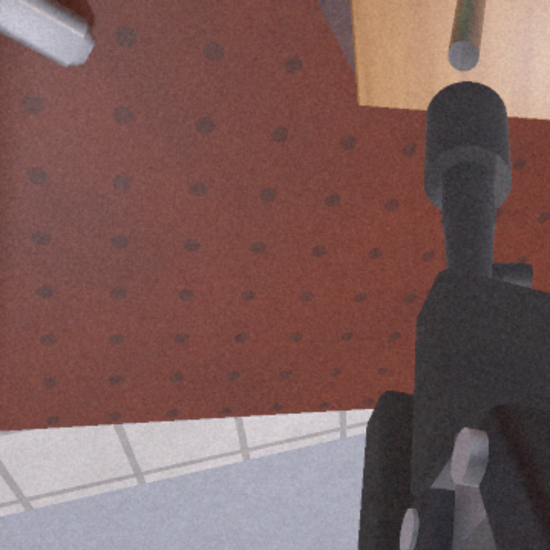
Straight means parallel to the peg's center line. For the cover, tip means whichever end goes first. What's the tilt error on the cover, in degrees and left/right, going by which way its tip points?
5° left

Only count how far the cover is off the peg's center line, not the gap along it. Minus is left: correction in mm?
-2.2 mm

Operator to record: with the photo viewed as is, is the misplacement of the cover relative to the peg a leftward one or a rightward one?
Rightward

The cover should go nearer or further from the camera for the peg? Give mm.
Nearer, 4.6 mm.
